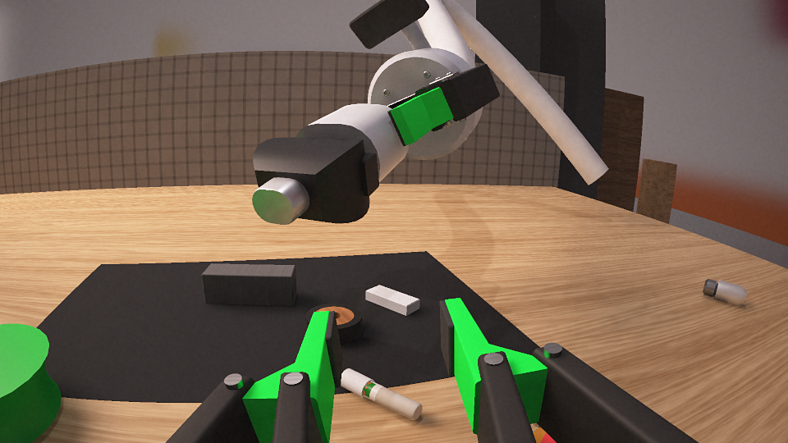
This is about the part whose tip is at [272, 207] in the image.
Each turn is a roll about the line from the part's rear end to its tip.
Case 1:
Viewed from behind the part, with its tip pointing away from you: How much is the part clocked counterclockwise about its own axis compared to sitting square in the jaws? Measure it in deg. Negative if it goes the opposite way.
23
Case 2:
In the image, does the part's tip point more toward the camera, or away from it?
toward
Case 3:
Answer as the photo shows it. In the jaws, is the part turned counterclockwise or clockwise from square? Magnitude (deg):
23° clockwise
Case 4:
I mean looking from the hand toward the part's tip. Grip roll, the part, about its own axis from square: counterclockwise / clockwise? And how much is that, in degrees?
23° counterclockwise
